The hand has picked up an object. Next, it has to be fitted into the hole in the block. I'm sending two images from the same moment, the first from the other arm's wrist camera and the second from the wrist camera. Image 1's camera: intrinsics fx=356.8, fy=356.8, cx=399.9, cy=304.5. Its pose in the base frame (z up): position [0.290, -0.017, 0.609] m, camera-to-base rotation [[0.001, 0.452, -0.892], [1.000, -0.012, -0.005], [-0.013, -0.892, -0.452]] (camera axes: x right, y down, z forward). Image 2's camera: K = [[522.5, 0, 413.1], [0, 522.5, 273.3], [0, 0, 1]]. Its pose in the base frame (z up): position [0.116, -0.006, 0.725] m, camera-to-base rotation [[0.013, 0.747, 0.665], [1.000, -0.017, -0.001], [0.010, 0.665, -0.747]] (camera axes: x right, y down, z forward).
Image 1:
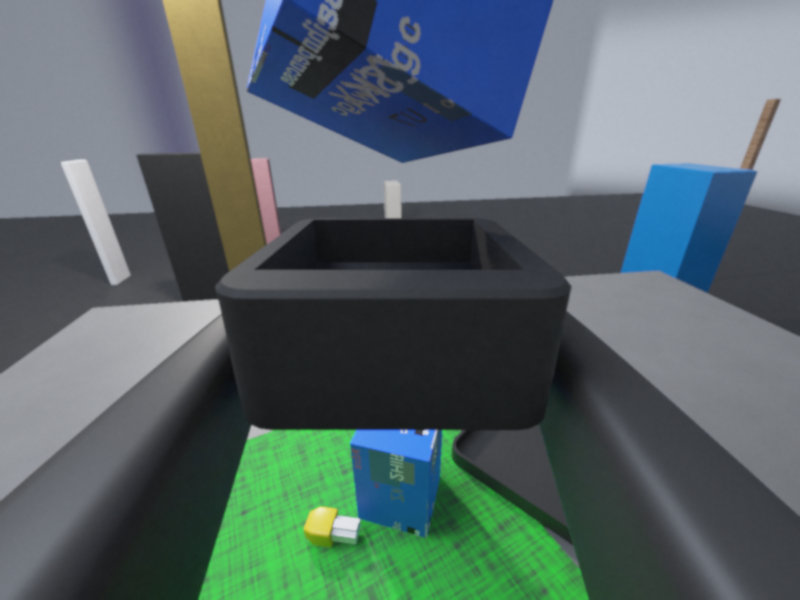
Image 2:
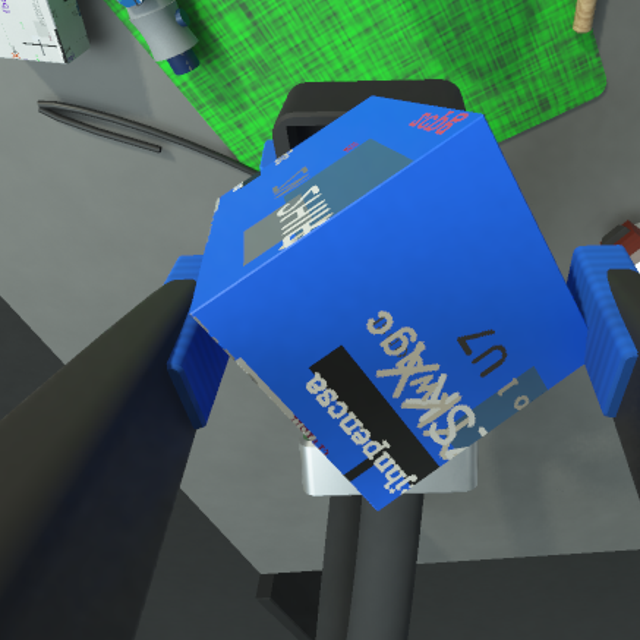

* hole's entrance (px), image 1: (391, 238)
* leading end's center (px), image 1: (366, 113)
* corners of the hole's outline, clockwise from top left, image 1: (253, 270), (313, 219), (473, 219), (524, 270)
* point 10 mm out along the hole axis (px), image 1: (391, 194)
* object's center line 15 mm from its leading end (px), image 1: (384, 44)
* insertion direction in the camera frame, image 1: [0.00, 0.91, 0.40]
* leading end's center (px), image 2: (346, 220)
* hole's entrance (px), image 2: (372, 195)
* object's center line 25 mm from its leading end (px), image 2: (365, 248)
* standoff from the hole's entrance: 27 mm
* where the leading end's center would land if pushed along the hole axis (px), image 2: (352, 173)
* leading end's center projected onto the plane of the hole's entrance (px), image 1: (370, 231)

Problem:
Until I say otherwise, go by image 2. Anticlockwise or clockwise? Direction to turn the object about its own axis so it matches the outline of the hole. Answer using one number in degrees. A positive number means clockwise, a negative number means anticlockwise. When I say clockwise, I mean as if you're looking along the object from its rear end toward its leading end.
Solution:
27

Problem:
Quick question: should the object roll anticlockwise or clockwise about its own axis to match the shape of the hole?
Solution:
clockwise

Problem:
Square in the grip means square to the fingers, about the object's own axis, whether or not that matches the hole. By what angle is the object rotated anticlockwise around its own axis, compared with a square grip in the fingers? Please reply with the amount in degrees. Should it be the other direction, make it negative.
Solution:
30

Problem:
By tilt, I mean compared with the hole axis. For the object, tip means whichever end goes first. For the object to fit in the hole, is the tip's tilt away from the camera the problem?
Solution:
Yes

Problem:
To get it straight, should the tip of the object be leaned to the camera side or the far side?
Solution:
Lean it 20° to the camera side.

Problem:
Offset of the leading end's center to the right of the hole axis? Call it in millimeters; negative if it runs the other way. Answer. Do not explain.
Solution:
-7

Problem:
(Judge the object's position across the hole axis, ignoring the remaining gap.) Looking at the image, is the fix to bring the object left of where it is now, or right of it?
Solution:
The fix is to bring it right.

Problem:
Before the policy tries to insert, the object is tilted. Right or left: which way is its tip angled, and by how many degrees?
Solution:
Left, 12 degrees

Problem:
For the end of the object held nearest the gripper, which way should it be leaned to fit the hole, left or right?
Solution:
left

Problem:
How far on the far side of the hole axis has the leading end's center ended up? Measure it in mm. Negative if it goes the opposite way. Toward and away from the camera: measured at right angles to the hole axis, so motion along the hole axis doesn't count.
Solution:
-7

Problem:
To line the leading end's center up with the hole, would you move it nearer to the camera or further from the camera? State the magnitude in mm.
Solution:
7 mm further

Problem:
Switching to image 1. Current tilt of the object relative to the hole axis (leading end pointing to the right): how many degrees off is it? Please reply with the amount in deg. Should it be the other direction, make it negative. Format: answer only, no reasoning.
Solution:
-17

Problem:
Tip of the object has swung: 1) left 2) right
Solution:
1
